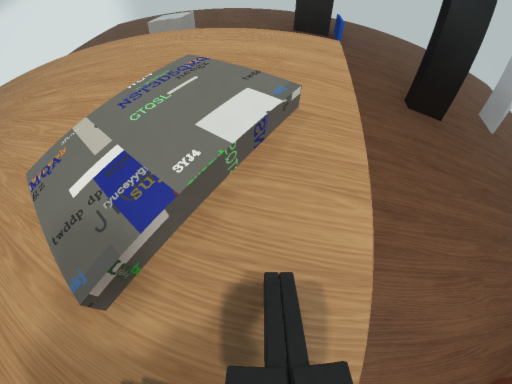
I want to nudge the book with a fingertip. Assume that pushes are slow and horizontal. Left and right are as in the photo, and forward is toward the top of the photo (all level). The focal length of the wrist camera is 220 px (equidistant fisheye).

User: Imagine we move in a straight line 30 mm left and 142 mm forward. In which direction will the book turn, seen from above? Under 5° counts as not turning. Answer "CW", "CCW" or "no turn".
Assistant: CCW

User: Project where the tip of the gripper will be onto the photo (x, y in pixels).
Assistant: [232, 98]
